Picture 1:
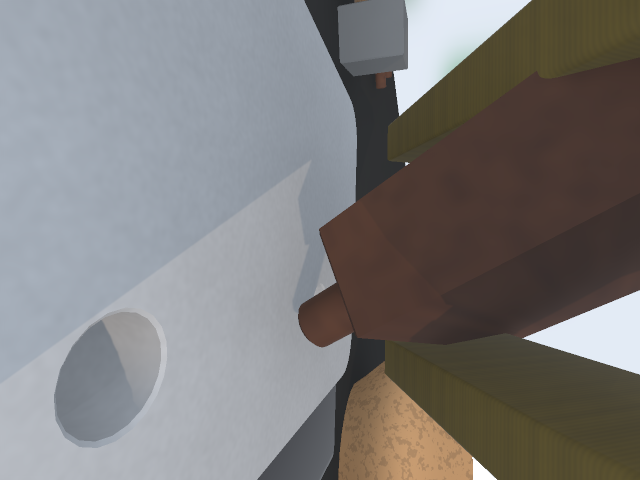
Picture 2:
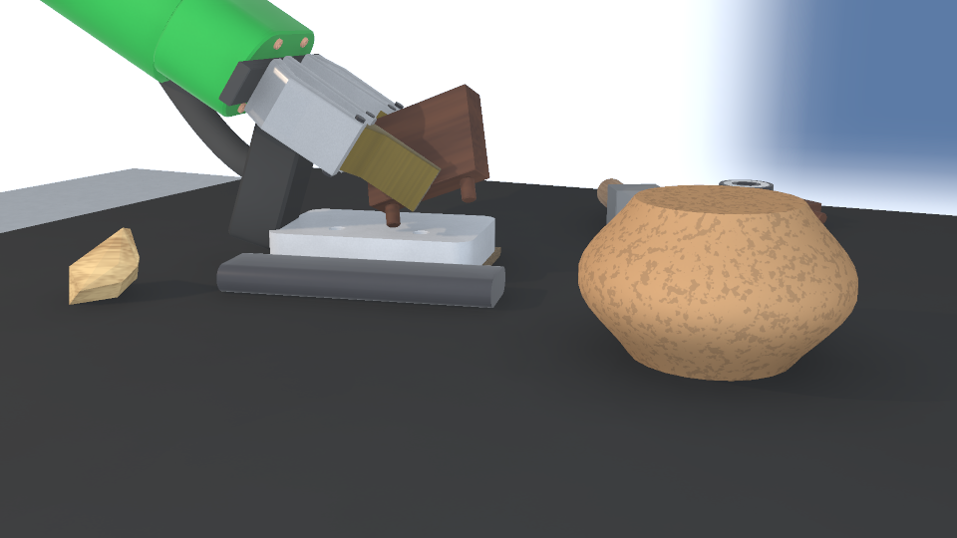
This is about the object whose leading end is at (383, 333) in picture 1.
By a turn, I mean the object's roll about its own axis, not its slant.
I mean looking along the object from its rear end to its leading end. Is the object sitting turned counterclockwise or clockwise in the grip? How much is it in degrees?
Clockwise, 15°
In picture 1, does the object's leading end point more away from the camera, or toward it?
Away
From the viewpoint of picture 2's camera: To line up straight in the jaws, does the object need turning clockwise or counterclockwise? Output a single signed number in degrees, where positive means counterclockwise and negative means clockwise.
-15
